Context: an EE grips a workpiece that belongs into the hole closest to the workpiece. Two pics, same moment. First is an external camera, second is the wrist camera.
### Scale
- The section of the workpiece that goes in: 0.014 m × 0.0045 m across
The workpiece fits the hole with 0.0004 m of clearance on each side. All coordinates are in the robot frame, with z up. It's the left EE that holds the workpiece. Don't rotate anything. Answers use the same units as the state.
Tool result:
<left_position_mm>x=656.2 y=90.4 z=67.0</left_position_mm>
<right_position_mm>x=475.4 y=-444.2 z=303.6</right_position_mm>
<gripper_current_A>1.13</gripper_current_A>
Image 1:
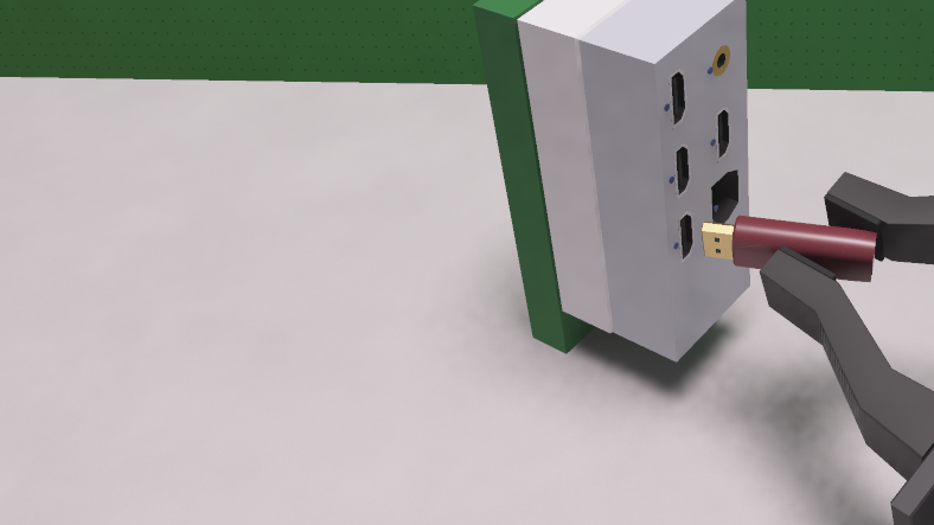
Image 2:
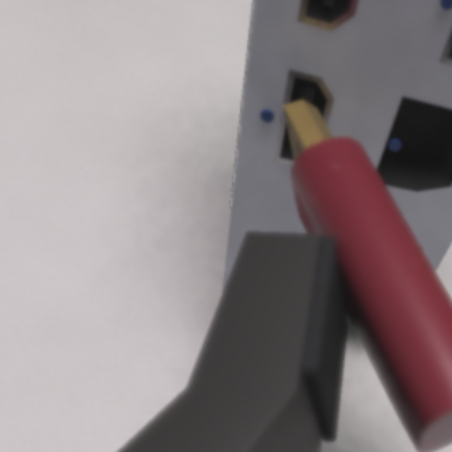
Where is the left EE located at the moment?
x=656.2 y=90.4 z=67.0
